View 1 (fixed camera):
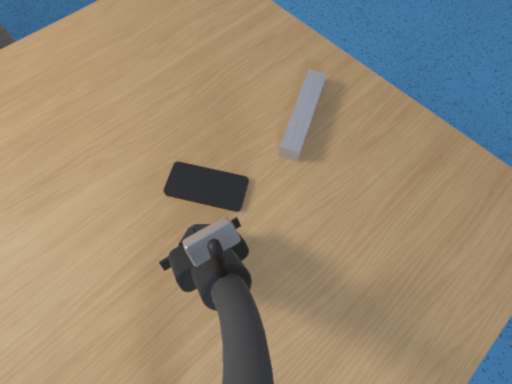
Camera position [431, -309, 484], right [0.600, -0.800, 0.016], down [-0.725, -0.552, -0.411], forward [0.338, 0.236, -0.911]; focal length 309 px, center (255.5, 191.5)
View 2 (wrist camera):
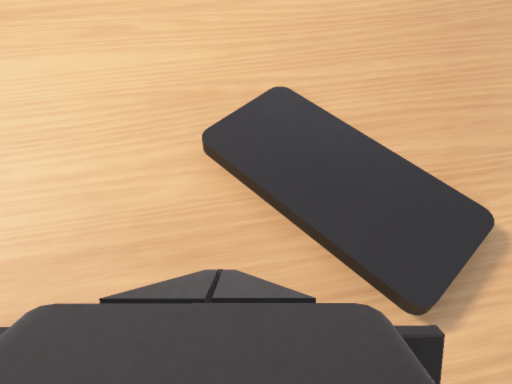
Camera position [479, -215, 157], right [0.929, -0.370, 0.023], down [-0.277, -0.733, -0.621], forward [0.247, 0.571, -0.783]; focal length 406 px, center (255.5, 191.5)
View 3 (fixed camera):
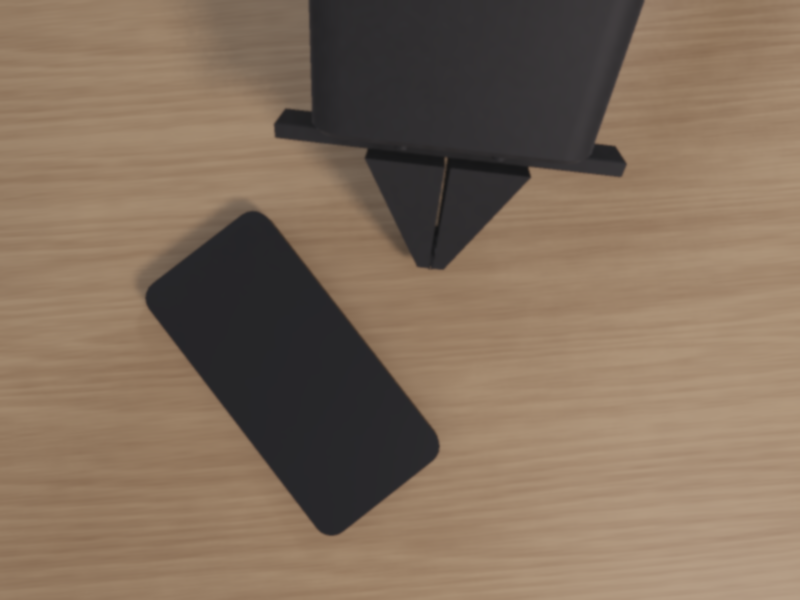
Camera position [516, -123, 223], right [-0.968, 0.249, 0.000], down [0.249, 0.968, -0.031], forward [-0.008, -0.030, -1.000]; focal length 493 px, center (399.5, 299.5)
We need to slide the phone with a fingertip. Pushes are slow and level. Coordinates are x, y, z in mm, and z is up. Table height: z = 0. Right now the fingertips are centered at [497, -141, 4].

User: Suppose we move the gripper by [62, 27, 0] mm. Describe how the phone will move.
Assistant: It slides along with almost no turn.

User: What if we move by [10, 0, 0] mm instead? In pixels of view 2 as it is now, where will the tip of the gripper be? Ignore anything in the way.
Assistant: [243, 270]

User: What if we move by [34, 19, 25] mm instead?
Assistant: [282, 184]

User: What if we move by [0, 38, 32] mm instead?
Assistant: [186, 162]

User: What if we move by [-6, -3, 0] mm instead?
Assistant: [208, 288]

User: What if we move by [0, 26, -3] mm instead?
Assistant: [203, 232]
